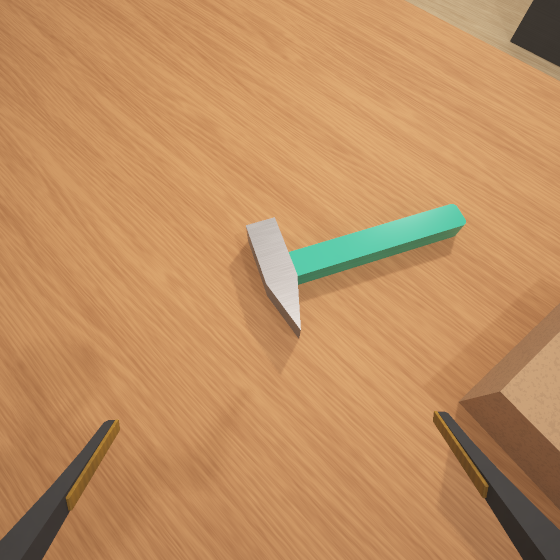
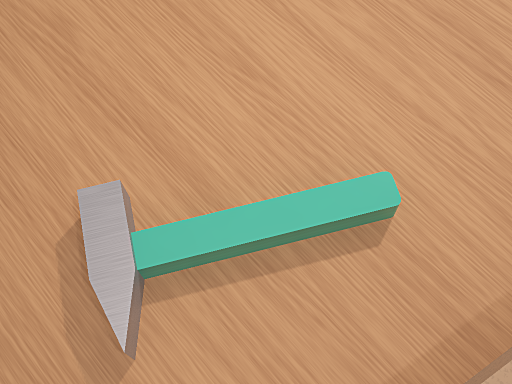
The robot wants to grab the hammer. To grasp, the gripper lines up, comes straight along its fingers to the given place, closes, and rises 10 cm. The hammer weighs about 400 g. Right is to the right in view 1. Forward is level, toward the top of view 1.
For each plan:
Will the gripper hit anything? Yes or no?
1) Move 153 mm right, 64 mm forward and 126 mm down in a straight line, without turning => Yes
